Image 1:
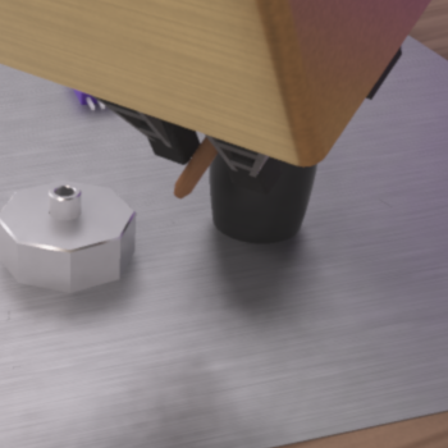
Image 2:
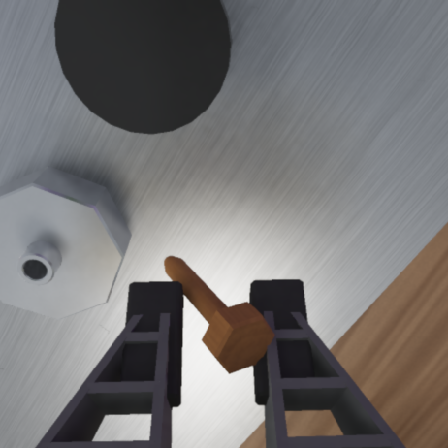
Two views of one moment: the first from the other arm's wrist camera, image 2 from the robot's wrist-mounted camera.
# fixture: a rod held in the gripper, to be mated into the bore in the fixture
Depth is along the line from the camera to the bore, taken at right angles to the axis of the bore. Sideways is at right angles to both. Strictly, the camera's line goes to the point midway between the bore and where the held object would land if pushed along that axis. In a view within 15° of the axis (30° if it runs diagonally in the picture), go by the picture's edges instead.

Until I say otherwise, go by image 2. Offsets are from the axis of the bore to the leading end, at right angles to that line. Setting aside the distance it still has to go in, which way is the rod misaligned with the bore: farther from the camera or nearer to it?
Nearer
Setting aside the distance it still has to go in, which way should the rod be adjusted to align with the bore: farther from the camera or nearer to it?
Farther
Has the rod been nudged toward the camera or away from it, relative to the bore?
Toward it
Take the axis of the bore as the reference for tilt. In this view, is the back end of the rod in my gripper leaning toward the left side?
No
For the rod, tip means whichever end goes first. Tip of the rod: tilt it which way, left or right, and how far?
24.6° to the right
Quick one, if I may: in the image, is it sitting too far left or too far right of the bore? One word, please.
right
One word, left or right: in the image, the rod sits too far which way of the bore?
right
